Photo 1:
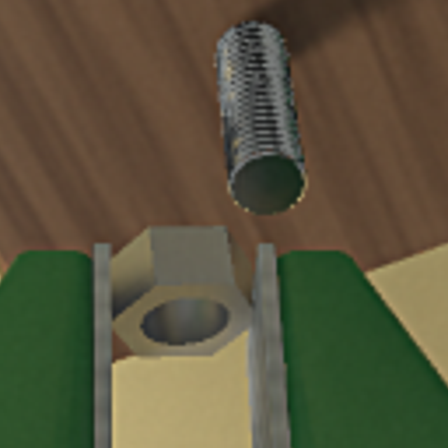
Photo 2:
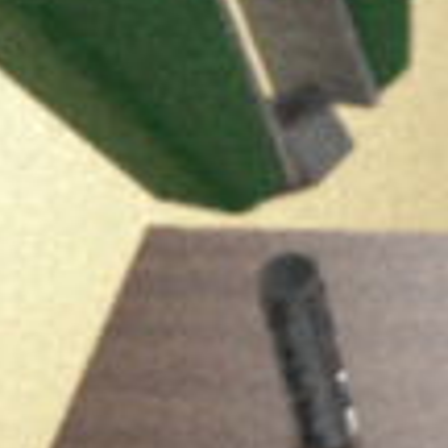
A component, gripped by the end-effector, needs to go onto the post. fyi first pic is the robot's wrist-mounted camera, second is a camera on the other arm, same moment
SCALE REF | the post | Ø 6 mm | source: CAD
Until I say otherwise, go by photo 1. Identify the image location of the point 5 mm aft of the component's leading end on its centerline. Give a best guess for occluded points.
[185, 320]
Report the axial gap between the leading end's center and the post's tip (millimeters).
6 mm
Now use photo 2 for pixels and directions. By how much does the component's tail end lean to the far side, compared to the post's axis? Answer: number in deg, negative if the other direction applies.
10
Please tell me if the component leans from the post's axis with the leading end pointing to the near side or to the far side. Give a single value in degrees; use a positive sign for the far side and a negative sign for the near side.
-10
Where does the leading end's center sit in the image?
[303, 164]
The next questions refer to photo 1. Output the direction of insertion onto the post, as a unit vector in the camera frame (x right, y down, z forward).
[-0.01, -0.65, 0.76]
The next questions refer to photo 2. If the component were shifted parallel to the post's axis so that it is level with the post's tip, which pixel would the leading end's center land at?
[315, 219]
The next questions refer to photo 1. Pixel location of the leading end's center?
[176, 262]
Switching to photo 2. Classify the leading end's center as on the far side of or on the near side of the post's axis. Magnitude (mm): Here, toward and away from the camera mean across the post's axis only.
Far side, 6 mm
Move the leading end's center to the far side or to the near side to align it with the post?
Near side
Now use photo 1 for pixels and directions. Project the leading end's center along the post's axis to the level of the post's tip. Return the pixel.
[174, 211]
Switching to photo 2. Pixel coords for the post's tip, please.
[287, 274]
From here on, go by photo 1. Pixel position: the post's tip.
[267, 185]
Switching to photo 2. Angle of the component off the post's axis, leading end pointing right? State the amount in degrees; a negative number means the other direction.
17
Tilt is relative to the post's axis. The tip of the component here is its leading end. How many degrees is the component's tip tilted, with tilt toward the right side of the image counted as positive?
17°
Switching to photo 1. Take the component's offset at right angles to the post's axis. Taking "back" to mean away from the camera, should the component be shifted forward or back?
forward
